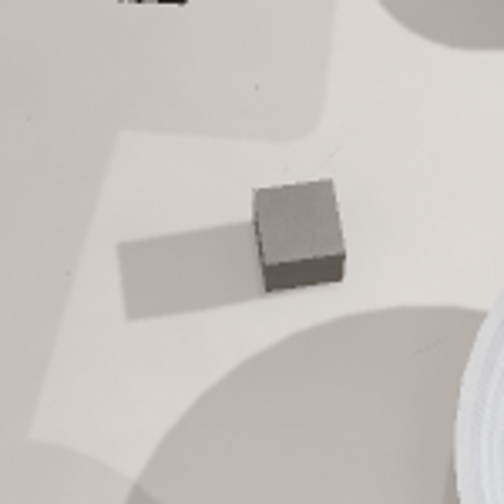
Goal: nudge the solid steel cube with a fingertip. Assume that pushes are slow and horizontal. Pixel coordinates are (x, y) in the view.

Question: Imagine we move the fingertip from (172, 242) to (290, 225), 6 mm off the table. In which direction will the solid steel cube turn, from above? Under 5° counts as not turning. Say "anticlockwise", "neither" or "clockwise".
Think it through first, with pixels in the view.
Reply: In the view, it goes mostly right.
The center of mass is at (298, 236). Projected to the push's height, it's at (298, 242).
The push's line passes above the center of mass.
Pushing right, above the center of mass, turns it clockwise.
Answer: clockwise
